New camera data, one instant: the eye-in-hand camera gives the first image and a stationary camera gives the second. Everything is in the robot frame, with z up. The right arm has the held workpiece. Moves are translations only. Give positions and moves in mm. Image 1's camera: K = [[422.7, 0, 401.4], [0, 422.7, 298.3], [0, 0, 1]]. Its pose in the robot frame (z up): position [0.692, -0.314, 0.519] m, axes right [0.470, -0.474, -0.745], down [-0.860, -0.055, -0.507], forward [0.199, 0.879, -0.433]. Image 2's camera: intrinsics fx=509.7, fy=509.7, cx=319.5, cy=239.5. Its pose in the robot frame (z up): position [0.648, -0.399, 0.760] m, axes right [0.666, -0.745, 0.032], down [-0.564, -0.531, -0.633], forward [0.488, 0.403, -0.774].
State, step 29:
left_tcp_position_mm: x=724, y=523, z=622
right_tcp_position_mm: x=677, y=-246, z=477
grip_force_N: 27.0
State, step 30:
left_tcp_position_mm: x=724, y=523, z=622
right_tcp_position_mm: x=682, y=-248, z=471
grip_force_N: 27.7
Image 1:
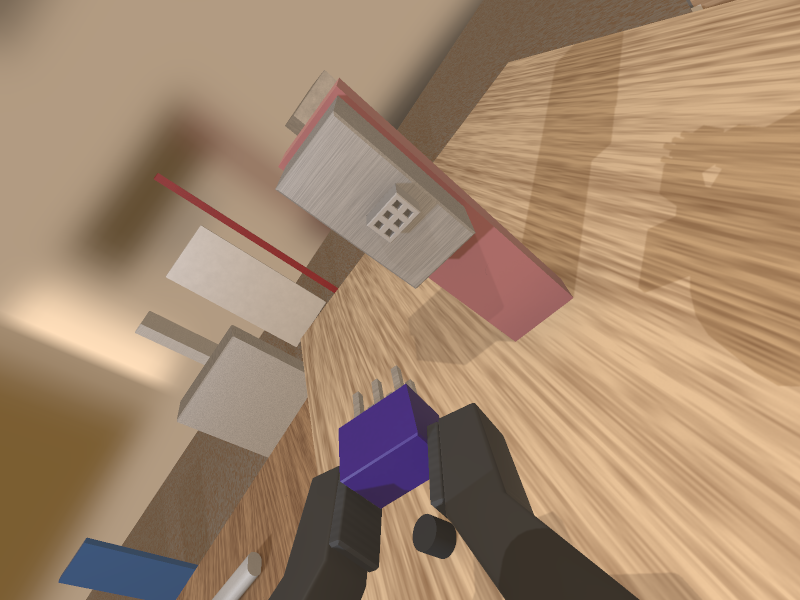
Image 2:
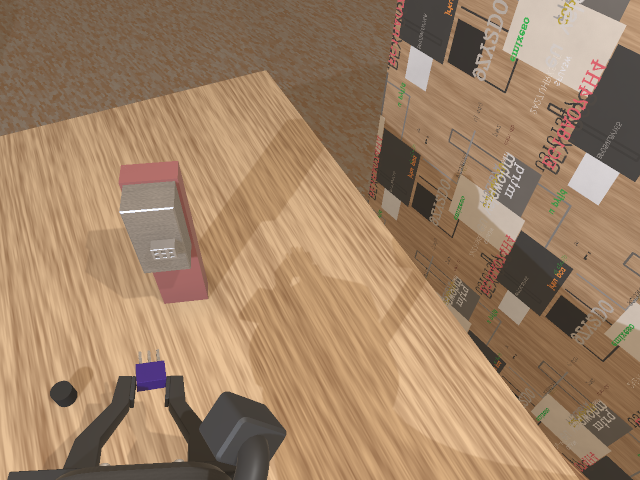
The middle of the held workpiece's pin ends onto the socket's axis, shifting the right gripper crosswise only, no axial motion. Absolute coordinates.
x=686, y=-251, z=468

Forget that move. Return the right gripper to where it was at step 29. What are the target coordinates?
x=677, y=-246, z=477
